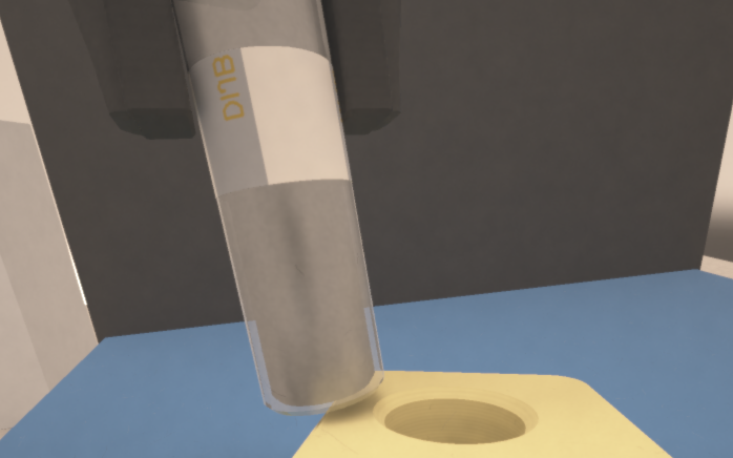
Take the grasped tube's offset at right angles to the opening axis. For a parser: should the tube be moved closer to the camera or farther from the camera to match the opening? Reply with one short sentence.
It should be moved closer to the camera.

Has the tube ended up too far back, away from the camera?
Yes

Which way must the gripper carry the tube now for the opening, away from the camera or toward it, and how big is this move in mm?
Toward the camera, 2.9 mm.

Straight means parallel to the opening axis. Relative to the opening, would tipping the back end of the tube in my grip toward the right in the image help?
Yes

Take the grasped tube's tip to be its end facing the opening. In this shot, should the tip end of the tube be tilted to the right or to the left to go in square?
It should be tilted to the left.

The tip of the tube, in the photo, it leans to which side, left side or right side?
right

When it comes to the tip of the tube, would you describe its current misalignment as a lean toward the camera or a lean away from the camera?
Away

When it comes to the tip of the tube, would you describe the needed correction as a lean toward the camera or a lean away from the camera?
Toward

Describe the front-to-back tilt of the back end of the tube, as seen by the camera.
Leaning toward the camera

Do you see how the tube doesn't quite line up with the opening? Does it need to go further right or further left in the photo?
It needs to go further right.

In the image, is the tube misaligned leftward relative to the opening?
Yes

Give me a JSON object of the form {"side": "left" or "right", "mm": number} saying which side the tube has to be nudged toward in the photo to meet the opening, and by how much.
{"side": "right", "mm": 18.3}
